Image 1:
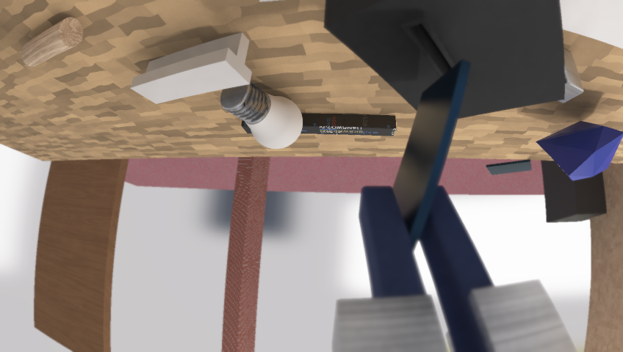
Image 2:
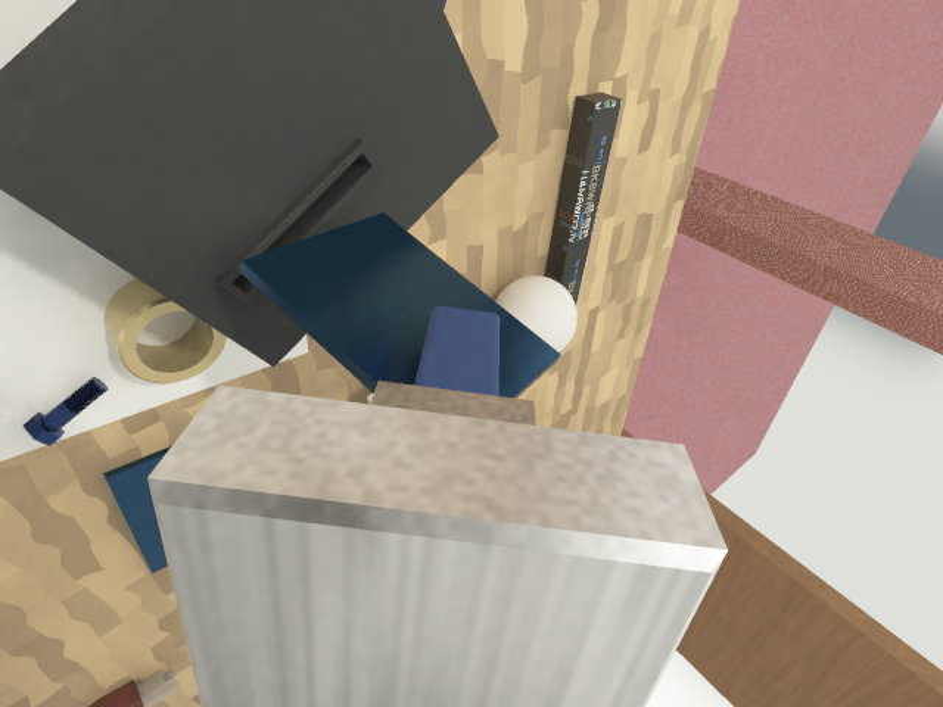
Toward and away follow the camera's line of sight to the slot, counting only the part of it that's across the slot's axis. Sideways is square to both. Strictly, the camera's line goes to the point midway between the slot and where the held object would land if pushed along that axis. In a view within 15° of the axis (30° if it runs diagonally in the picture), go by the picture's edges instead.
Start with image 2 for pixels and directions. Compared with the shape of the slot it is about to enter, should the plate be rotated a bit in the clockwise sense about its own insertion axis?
No

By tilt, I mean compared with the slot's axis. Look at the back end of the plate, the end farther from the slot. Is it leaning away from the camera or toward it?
Away

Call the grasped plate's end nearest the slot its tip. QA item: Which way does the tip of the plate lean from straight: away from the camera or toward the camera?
The tip leans 22° toward the camera.
